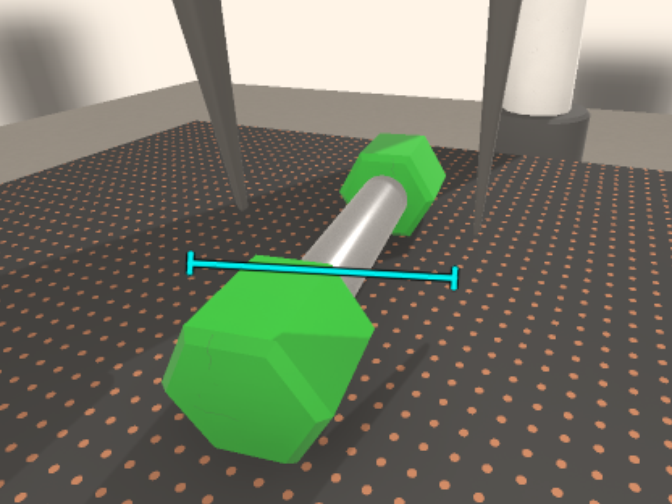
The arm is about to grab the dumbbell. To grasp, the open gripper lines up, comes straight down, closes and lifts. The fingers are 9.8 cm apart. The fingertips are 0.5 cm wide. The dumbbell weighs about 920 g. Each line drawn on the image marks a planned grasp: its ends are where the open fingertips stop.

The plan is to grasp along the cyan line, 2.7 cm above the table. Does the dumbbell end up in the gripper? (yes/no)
no
